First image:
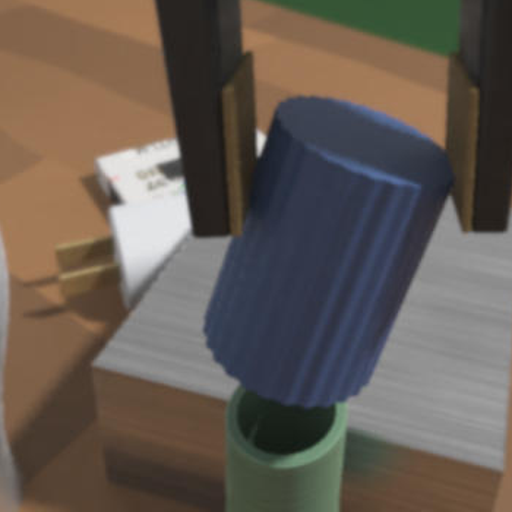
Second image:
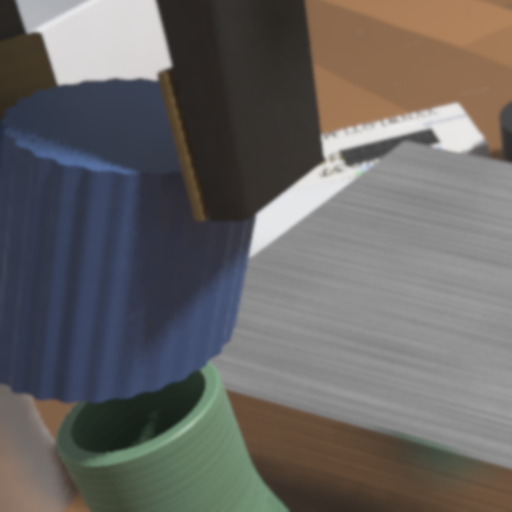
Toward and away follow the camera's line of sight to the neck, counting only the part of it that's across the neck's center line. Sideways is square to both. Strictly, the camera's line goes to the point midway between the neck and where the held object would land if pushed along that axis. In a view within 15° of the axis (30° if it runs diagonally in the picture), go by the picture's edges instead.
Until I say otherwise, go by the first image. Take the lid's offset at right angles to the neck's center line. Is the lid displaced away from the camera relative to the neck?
Yes

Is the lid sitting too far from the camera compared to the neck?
Yes

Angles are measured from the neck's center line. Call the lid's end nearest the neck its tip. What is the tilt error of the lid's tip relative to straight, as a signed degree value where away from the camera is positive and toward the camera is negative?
-9°

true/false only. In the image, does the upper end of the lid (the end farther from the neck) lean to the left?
false
